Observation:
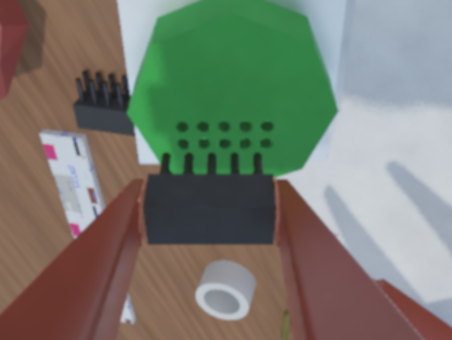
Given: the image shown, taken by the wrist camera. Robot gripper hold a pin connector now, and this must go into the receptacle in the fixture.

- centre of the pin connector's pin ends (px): (212, 164)
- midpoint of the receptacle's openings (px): (224, 136)
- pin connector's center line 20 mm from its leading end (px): (210, 203)
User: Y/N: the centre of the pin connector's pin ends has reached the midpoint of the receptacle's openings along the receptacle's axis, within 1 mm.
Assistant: no
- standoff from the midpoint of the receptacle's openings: 19 mm
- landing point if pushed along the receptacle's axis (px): (213, 132)
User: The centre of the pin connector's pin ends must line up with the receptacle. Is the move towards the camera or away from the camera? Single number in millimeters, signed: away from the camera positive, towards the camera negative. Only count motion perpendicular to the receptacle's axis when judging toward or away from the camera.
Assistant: 1
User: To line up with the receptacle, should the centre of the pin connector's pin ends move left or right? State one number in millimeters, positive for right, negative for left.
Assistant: 4
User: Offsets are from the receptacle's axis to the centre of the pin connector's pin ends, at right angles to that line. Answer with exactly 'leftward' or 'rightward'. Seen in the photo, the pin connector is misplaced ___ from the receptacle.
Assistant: leftward
